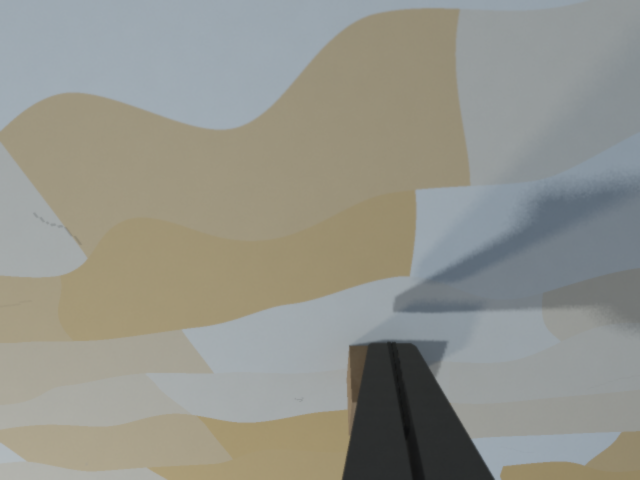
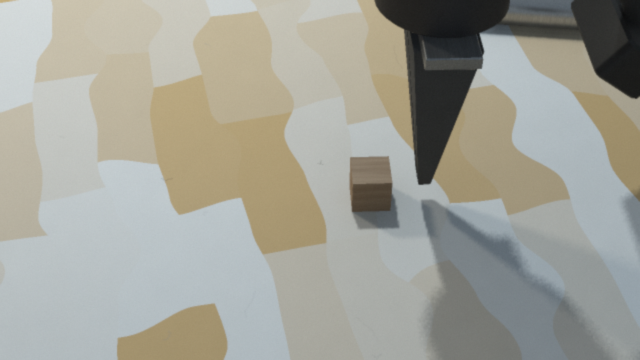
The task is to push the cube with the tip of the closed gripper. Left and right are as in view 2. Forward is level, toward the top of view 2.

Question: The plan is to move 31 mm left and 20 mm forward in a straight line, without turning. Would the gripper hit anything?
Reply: Yes
